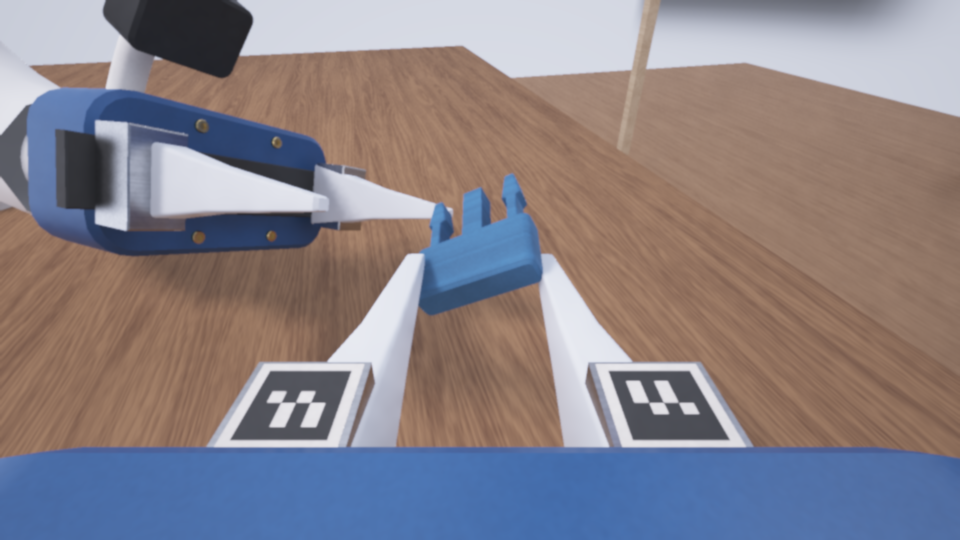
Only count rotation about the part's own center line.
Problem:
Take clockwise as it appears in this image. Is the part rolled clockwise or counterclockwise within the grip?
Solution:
counterclockwise
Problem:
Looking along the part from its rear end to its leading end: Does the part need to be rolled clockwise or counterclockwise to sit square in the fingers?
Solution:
clockwise
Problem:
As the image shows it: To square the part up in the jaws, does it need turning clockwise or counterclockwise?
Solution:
clockwise
